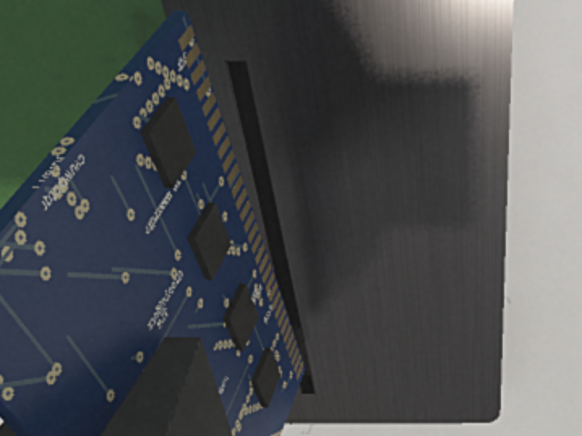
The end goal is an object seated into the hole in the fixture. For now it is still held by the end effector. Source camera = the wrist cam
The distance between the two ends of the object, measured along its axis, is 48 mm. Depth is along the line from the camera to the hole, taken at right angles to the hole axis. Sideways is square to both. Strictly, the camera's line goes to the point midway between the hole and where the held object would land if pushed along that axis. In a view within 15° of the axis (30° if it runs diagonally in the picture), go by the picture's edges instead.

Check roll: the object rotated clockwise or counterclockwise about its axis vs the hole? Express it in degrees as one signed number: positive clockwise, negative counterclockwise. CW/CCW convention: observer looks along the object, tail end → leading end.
0

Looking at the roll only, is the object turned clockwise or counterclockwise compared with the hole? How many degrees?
0 deg

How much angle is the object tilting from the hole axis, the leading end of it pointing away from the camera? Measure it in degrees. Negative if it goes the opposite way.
-14

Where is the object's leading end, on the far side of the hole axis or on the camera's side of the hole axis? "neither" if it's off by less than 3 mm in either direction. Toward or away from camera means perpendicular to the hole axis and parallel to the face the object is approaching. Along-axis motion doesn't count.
camera's side

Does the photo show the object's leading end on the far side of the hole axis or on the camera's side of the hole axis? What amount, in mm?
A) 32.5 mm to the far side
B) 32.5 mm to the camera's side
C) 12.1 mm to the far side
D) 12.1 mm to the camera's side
D

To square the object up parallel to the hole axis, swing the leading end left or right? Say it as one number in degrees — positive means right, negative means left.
-1

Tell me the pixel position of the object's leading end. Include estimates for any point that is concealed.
(256, 233)

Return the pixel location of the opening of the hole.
(278, 257)

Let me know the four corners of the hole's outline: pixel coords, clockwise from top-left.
(226, 63), (245, 63), (314, 394), (301, 394)

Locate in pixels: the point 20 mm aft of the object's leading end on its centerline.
(206, 332)

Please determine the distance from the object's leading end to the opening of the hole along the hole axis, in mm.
14.5 mm

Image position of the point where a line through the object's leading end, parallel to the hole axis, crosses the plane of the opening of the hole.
(276, 190)
